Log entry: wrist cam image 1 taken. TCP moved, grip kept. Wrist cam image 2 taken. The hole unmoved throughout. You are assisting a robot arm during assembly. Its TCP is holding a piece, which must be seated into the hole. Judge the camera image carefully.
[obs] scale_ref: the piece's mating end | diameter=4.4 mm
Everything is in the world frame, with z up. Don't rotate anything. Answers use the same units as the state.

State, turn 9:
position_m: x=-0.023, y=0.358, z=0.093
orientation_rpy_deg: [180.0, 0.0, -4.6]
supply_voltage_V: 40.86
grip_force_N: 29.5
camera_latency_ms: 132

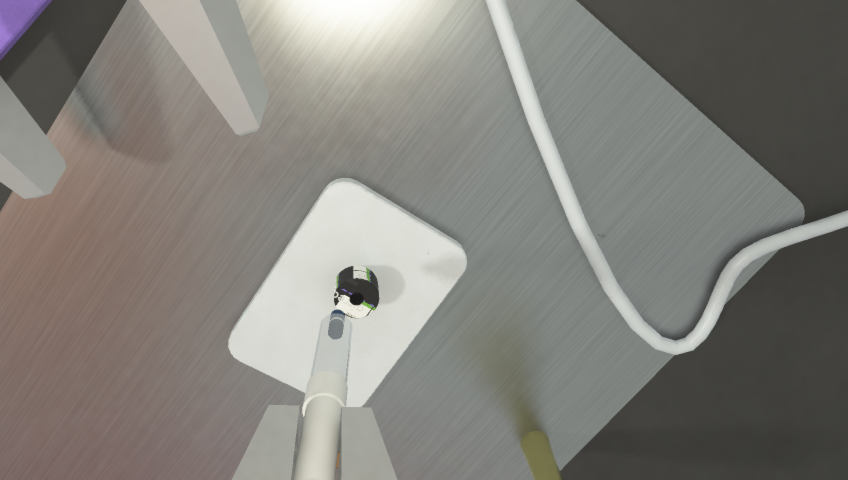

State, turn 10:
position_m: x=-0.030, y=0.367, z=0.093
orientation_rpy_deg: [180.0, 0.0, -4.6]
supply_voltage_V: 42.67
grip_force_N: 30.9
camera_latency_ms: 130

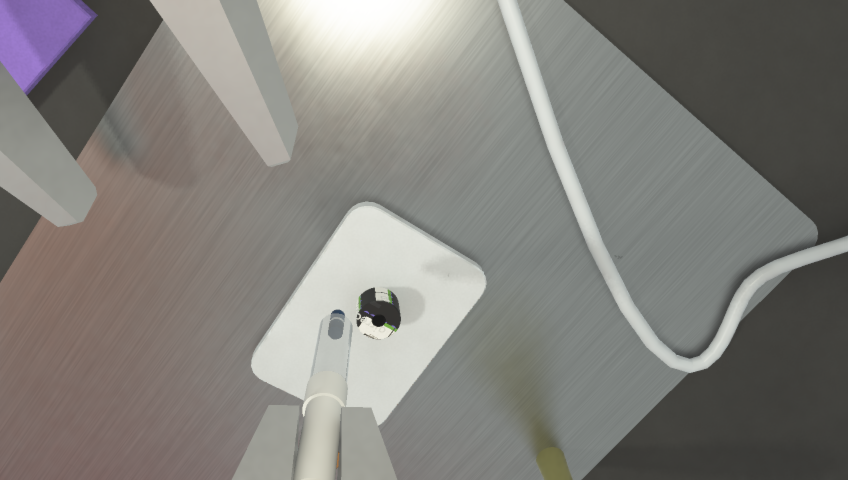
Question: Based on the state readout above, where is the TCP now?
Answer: x=-0.030, y=0.367, z=0.093
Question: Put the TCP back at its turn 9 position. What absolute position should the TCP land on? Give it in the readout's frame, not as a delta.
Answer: x=-0.023, y=0.358, z=0.093
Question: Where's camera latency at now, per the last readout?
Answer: 130 ms
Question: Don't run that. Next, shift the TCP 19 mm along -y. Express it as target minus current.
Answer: x=0.000, y=-0.019, z=0.000
